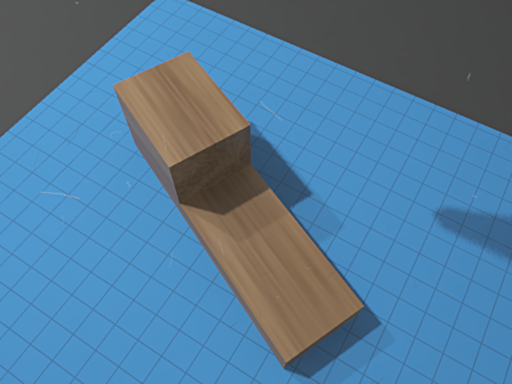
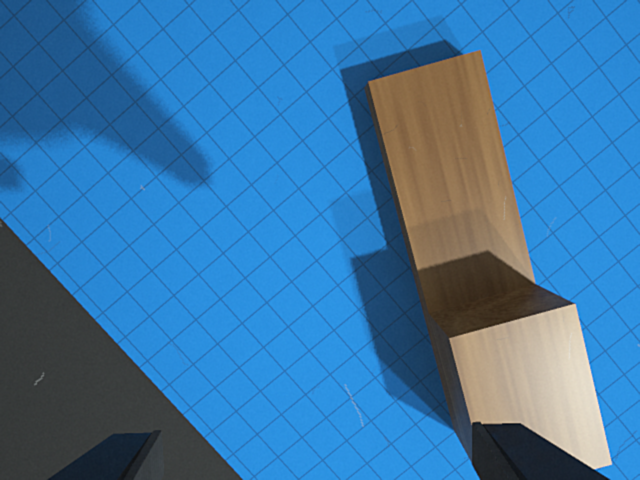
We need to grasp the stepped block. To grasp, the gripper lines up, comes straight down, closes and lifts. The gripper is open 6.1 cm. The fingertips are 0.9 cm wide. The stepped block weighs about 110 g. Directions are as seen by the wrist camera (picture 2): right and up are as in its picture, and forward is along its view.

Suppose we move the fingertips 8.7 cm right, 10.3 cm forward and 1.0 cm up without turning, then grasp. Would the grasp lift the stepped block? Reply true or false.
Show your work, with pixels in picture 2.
Open fingertips: (468, 322) and (627, 318)
Their height above the table: 2.4 cm
Way in: a finger hits the stepped block at (488, 331).
Answer: false

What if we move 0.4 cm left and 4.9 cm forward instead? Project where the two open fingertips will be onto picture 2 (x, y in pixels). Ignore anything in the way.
(196, 386) and (410, 381)

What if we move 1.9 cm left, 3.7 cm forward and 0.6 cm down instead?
(129, 421) and (360, 415)

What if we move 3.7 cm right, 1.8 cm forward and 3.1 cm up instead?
(344, 287) and (609, 280)

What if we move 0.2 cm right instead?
(173, 451) and (480, 442)

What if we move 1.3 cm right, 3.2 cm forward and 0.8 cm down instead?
(248, 433) and (486, 427)
